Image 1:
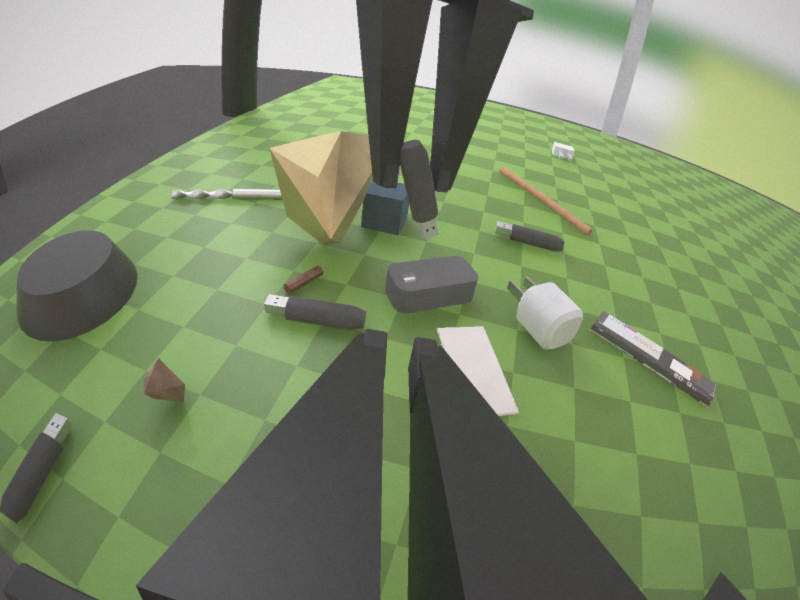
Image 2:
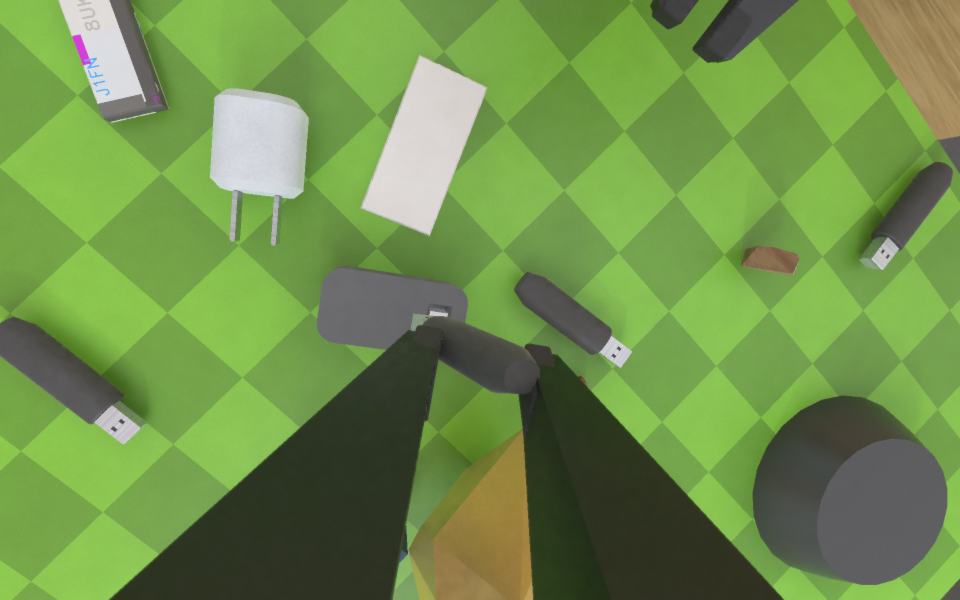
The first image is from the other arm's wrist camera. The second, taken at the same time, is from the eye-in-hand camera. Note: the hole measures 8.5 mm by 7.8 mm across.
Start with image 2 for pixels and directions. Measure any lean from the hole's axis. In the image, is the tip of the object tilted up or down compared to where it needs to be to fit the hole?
up
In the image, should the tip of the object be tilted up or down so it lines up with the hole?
down
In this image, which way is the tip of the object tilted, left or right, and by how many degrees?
Left, 19.2 degrees
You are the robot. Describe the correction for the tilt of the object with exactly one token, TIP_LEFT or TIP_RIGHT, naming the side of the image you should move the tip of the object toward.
TIP_RIGHT
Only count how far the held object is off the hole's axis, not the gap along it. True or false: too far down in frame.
False
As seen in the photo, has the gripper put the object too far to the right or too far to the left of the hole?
It has put it too far to the left.
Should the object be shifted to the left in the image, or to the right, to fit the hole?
It should be shifted to the right.
